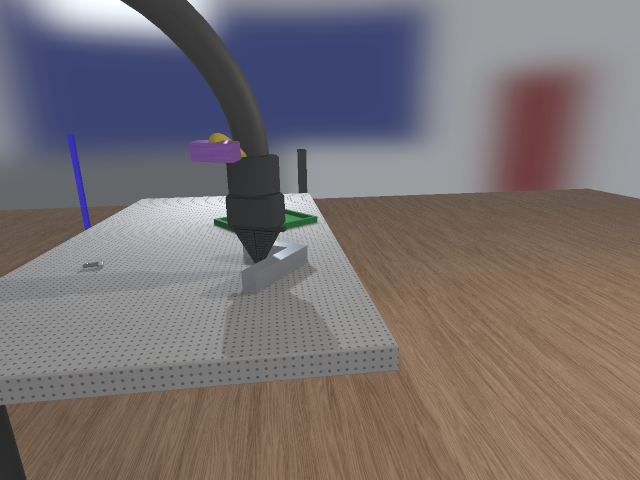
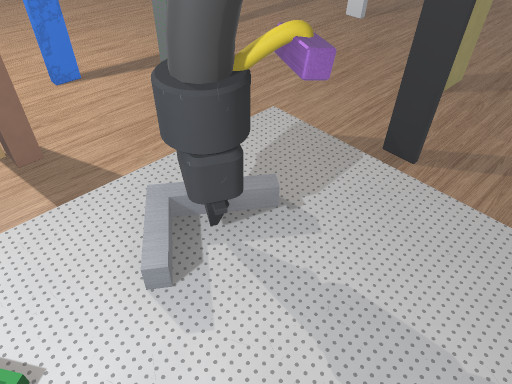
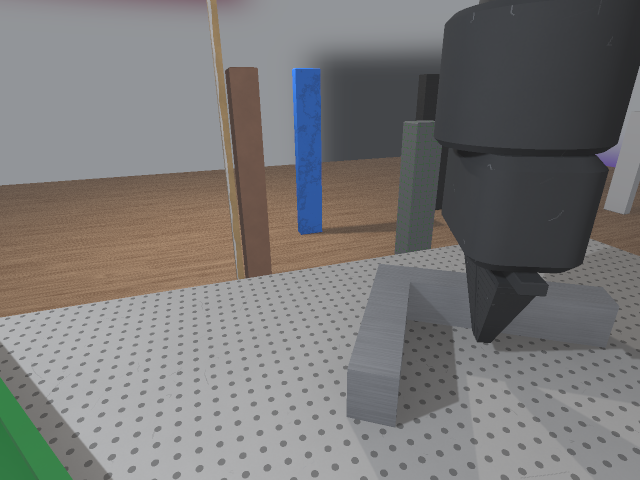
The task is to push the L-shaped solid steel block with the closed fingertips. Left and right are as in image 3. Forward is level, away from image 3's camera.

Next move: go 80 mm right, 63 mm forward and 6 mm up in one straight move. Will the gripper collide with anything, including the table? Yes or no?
Yes
